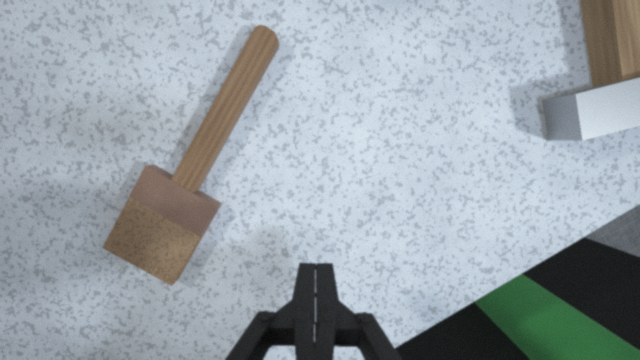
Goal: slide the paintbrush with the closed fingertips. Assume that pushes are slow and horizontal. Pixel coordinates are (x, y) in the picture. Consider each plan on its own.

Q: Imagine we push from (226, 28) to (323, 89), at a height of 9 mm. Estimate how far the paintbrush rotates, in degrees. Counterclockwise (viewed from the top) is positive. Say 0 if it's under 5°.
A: -28

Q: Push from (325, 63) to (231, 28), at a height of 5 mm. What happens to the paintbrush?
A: It slides, and turns counterclockwise by about 15° (seen from above).

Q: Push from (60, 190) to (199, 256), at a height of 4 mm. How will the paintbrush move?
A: It slides, and turns counterclockwise by about 35° (seen from above).

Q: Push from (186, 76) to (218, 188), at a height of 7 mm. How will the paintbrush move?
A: It slides, and turns clockwise by about 30° (seen from above).

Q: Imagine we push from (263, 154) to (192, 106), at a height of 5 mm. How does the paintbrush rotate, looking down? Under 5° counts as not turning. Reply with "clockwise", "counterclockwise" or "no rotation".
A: counterclockwise

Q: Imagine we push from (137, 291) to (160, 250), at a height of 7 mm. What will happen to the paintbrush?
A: It slides along with almost no turn.

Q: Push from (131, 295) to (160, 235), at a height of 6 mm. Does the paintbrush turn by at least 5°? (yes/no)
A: no

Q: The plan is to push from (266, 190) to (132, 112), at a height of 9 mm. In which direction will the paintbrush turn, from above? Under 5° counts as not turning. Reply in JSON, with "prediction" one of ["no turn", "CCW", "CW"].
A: {"prediction": "CCW"}

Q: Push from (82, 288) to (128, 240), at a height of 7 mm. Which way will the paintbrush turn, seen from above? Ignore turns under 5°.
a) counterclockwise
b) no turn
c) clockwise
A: b

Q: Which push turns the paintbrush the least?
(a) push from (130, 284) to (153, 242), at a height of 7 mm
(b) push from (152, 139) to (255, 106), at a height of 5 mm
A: (a)

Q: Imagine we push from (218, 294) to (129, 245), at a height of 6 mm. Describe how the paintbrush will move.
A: It slides, and turns clockwise by about 25° (seen from above).

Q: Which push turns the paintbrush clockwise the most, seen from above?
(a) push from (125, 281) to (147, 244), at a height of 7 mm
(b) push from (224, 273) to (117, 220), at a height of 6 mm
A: (b)
